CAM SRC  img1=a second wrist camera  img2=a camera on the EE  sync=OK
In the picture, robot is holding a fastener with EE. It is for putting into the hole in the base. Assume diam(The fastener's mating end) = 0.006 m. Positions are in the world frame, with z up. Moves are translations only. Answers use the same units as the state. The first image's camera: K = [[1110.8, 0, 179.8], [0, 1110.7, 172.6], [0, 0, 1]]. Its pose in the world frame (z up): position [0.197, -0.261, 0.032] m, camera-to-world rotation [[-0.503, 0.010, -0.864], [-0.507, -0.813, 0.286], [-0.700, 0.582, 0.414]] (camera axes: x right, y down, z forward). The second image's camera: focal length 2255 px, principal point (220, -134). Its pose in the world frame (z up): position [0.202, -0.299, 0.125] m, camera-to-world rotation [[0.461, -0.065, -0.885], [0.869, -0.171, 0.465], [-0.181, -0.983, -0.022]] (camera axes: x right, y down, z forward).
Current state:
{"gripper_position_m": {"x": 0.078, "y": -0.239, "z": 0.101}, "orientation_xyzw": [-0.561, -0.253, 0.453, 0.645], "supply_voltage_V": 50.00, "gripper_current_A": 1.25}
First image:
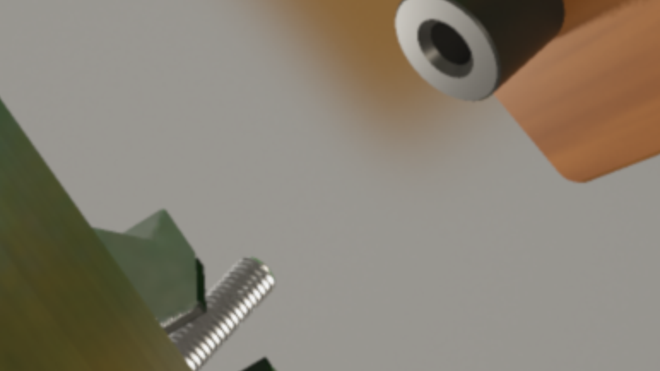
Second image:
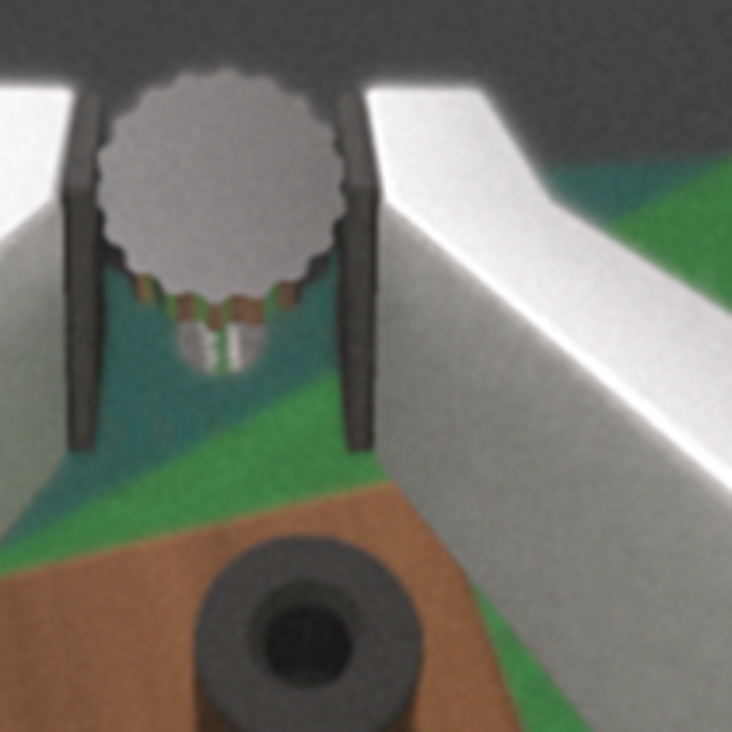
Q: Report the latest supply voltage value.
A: 50.00 V
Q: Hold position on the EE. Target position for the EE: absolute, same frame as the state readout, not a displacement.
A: {"x": 0.078, "y": -0.239, "z": 0.101}
